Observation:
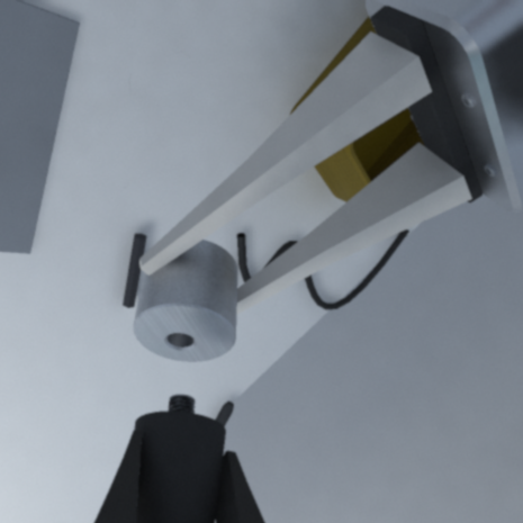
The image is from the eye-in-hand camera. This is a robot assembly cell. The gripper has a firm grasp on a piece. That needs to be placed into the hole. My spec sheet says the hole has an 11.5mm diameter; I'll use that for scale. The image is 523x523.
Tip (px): (182, 399)
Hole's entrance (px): (180, 341)
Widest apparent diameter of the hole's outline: 27 px
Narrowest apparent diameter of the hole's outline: 15 px
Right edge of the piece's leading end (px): (195, 400)
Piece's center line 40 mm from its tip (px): (173, 521)
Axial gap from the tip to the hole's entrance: 28.7 mm
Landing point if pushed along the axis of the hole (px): (189, 333)
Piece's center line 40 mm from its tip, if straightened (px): (169, 519)

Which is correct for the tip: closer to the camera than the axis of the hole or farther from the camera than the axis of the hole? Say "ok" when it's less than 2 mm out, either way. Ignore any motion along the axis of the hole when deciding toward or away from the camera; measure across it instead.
Closer

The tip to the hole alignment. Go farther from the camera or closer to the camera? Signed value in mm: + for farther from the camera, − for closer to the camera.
+7.3

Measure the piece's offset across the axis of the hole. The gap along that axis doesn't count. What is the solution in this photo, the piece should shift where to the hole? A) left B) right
A

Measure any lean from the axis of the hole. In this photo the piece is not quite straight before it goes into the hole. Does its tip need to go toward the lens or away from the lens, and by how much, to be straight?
Away from the lens, 2.7°

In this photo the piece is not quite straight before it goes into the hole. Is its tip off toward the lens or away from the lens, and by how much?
Toward the lens, 2.7°
